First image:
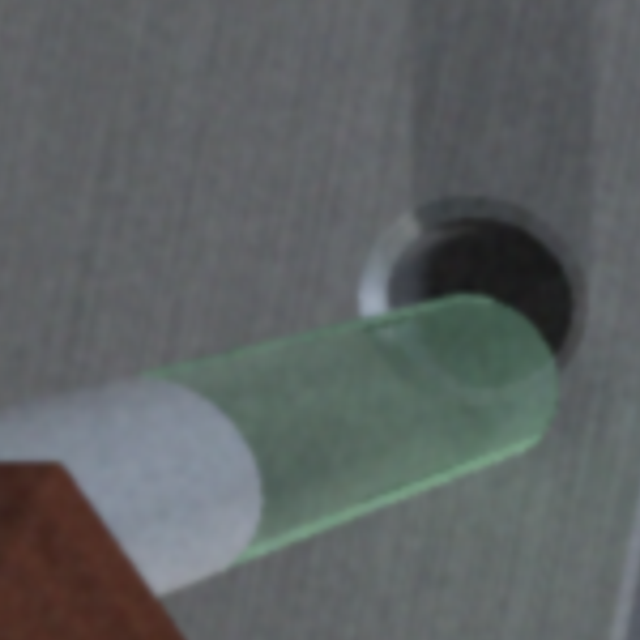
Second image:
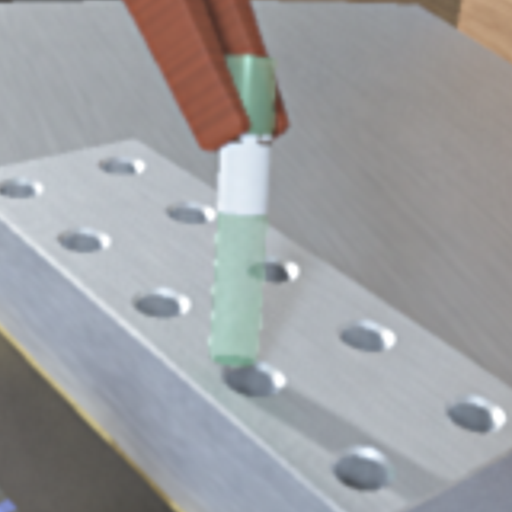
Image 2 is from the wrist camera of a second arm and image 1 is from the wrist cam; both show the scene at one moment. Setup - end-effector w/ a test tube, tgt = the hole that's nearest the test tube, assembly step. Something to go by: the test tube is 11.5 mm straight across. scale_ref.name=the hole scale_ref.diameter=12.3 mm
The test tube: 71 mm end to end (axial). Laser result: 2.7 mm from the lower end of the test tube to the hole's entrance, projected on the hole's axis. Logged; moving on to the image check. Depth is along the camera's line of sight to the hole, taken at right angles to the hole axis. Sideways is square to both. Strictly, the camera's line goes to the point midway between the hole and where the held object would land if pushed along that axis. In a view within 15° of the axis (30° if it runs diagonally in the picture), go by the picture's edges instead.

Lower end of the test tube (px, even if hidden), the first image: [483, 375]
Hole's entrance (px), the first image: [475, 300]
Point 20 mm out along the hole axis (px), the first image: [385, 260]
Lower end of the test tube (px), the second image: [233, 360]
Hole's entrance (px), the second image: [252, 378]
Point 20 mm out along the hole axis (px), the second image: [264, 306]
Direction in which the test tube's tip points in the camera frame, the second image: [-0.04, 0.98, 0.19]
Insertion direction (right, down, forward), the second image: [-0.05, 0.85, 0.52]
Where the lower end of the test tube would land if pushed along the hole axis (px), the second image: [231, 369]
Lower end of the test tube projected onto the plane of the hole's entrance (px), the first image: [493, 379]
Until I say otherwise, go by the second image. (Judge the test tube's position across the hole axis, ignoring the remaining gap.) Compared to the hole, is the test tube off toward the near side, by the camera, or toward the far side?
Toward the far side, 2.3 mm.
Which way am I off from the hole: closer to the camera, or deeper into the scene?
Deeper into the scene.
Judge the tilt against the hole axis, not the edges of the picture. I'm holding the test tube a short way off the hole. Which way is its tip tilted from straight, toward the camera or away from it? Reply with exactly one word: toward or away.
toward
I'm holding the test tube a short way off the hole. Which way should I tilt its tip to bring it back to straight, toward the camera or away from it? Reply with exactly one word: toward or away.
away
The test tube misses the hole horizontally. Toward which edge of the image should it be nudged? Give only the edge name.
right
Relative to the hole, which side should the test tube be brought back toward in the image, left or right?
Right
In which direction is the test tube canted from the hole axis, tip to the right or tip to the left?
Right
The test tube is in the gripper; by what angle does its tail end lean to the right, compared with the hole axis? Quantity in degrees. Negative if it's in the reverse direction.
-4.4
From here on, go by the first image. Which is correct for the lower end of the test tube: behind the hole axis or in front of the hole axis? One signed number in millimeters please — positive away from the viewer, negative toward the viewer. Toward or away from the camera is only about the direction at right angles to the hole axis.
-3.1
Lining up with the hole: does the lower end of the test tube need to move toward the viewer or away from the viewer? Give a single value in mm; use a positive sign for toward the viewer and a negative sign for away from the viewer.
-3.1
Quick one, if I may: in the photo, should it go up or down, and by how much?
Up, 4.7 mm
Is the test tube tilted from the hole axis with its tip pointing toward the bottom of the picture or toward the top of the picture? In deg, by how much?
19.0° up
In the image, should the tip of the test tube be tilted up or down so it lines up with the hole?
down
